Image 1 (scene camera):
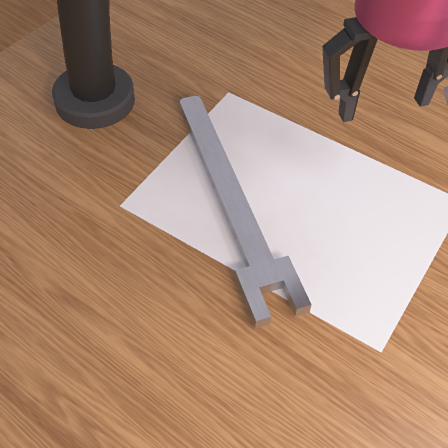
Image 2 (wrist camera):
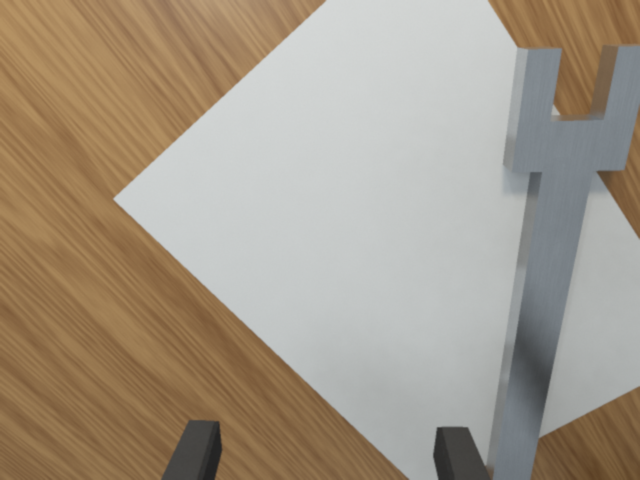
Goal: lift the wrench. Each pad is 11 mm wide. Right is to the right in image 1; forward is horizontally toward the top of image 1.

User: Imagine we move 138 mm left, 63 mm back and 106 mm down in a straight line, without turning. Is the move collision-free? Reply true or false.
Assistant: true
